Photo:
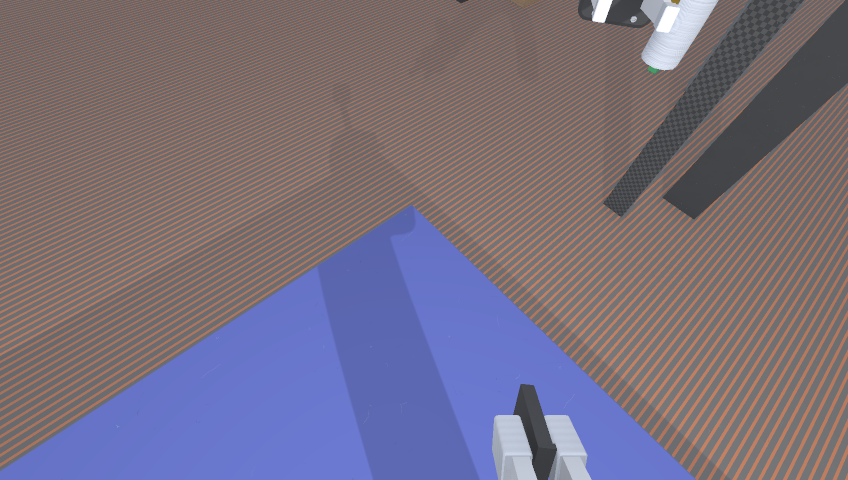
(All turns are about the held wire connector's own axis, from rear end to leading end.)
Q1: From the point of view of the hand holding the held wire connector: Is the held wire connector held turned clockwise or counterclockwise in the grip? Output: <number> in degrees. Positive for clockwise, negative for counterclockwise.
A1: 6
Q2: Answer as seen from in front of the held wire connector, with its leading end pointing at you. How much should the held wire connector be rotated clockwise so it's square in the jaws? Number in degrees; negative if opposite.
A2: 6
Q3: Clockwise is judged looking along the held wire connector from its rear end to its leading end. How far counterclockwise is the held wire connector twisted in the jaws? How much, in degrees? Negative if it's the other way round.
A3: -6
